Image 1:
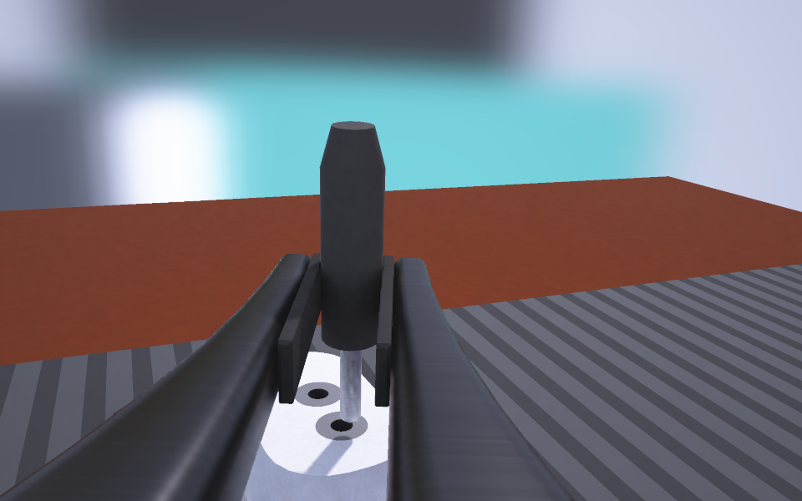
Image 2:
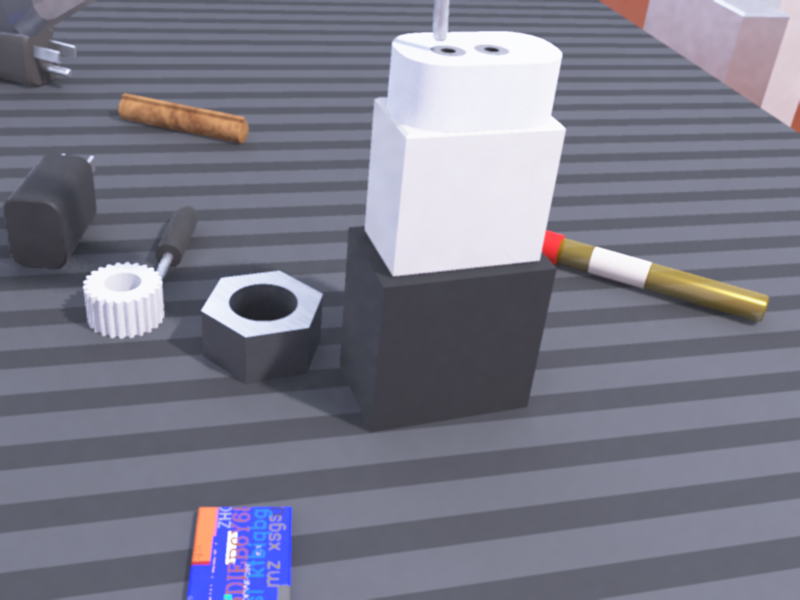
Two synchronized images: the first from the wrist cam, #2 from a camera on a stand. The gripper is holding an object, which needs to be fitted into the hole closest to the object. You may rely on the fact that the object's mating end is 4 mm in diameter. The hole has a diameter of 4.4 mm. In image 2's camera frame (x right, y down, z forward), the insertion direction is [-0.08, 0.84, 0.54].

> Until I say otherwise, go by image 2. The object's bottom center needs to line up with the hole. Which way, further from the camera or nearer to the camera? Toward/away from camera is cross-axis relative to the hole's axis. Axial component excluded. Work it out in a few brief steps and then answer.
Image 2: bottom at (439, 40), hole at (448, 50)
Image 1: bottom at (350, 418), hole at (341, 425)
Let g be the gap along the axis, d the offset away from image 2's camera, and s the offset to the right in image 2
s ≈ -2.7 mm
In image 2 it looks 2.6 mm out along the axis: 0.96 g + 0.3 d = 2.6
In image 1 it looks 1.7 mm across the axis (right is positive): -1.0 d + 0.02 s = 1.7
Solving: g = 3.3 mm, d = -1.8 mm
Answer: further

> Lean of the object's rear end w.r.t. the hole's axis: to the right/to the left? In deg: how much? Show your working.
Bottom at (439, 40)
10 mm back along its center line: (441, 3)
If it were straight, that would be at (443, 3)
The difference has a component of 2.5 px to the left
At about 3.7 px/mm, that's 2.5 / 3.7 = 0.7 mm
Its rear end leans asin(0.7 / 10) = 4° that way, so its bottom points to the right
Answer: left, 4 degrees

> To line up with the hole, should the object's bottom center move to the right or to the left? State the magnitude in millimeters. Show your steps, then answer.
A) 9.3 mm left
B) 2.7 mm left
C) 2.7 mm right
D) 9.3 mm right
Bottom at (439, 40), hole at (448, 50)
Gap along the axis ≈ 3.2 mm
Pushed straight in, it lands at (438, 51)
Its miss has a component of 9.6 px to the left
Scale that way ≈ 3.59 px/mm
Offset = 9.6 / 3.59 = 2.7 mm
Answer: C
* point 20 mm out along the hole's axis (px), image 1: (342, 332)
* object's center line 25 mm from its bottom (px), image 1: (351, 301)
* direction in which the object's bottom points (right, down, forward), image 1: [-0.04, 0.93, 0.36]
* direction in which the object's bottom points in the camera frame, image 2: [-0.02, 0.85, 0.53]
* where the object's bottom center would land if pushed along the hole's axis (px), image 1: (350, 433)

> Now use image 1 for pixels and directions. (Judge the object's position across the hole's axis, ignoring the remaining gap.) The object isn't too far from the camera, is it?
No, it isn't.

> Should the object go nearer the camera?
No

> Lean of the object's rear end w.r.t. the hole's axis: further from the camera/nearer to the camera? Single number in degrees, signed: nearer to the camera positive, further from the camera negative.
4

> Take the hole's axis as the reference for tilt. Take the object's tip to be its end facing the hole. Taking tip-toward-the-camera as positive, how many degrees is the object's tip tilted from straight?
-4 degrees
